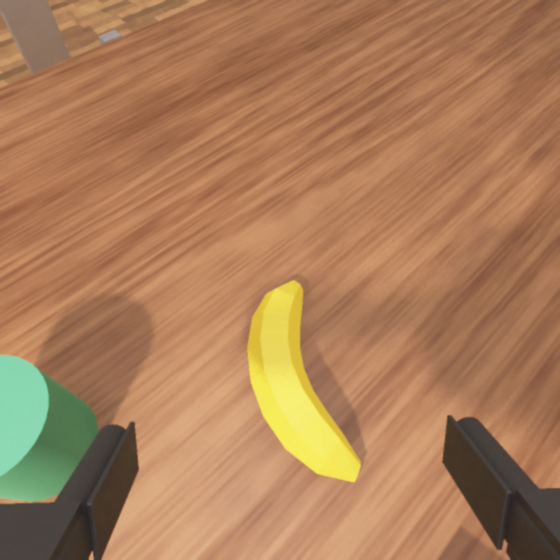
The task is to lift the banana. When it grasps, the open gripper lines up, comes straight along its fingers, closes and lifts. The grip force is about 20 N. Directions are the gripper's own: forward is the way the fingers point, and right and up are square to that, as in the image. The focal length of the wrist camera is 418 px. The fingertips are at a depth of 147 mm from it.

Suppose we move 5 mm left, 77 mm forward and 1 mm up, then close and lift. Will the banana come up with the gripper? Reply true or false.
false
